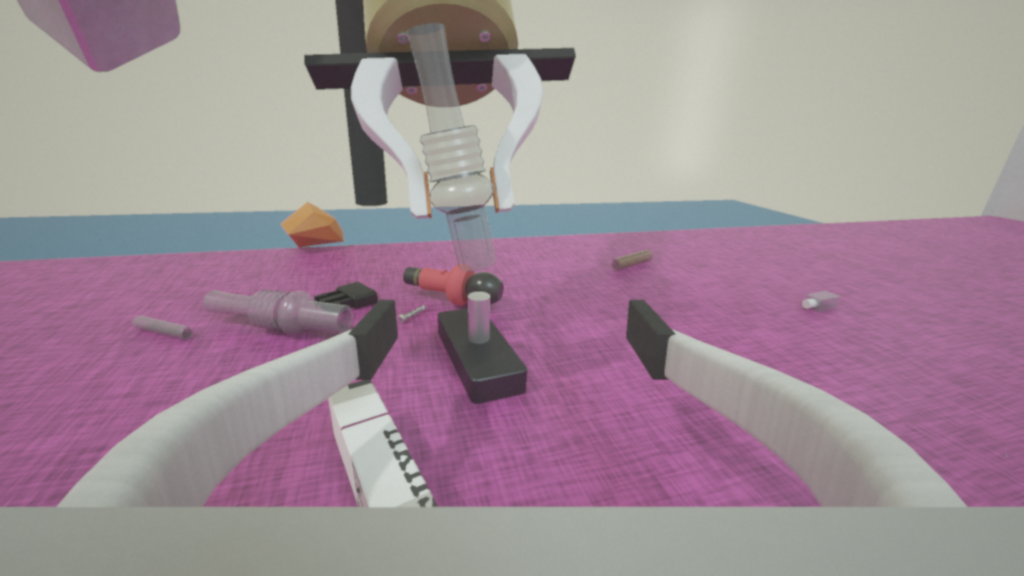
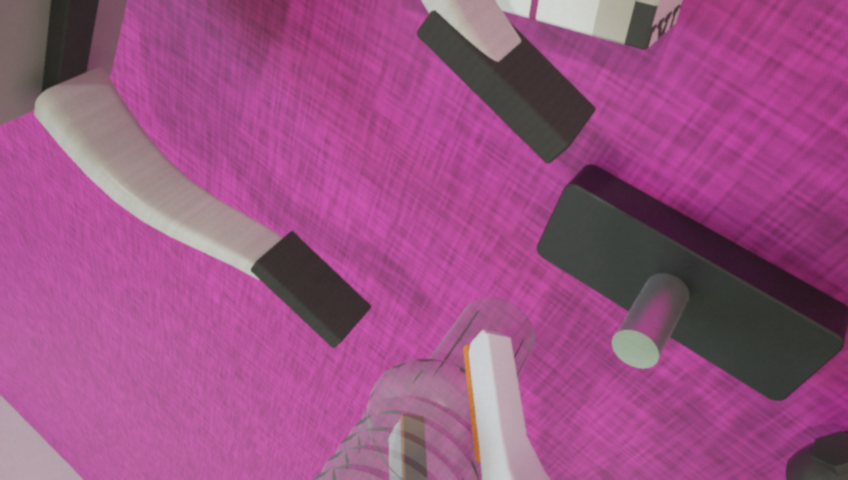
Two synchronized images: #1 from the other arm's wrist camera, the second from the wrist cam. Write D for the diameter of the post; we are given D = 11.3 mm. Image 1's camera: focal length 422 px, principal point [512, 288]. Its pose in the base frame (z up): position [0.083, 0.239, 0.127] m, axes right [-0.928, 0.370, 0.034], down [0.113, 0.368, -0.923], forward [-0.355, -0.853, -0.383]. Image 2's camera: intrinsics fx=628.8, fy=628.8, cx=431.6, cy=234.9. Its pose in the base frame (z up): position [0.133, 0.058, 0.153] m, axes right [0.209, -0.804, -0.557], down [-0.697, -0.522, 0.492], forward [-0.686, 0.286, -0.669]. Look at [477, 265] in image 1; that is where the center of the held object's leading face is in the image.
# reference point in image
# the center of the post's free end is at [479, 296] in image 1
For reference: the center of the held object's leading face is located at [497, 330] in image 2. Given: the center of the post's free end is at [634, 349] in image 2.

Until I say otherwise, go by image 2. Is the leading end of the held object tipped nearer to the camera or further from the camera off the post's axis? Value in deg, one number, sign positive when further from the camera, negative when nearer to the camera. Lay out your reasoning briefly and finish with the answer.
Leading end at [497, 330]
30 mm back along its center line: [441, 423]
If it were straight, that would be at [416, 429]
The difference has a component of 16.6 px nearer to the camera
At about 2.96 px/mm, that's 16.6 / 2.96 = 5.6 mm
Its tail end leans asin(5.6 / 30) = 11° that way, so its leading end points further from the camera
So: 11
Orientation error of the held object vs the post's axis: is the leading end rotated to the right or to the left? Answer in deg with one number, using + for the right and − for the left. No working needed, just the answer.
-7
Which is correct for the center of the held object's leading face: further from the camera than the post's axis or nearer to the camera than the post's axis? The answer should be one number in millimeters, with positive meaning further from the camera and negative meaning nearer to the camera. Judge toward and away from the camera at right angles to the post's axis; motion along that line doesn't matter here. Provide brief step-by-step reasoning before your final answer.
Image 2: leading end at [497, 330], post at [634, 349]
Image 1: leading end at [477, 265], post at [479, 296]
Let g be the gap along the axis, d the offset away from image 2's camera, and s the offset to the right in image 2
s ≈ -26.9 mm
In image 2 it looks 10.7 mm out along the axis: 0.7 g + 0.71 d + 0.09 s = 10.7
In image 1 it looks -0.6 mm across the axis (right is positive): 0.96 d - 0.28 s = -0.6
Solving: g = 27.3 mm, d = -8.5 mm
So: -8.5
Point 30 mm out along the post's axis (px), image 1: [479, 240]
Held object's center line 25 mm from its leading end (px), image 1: [465, 208]
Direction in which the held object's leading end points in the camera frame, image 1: [0.18, 0.92, 0.34]
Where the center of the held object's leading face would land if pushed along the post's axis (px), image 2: [552, 263]
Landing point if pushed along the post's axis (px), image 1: [477, 320]
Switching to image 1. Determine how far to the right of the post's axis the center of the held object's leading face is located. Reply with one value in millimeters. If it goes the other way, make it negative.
-0.7
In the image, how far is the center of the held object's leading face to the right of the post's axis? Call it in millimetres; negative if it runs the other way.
-0.7
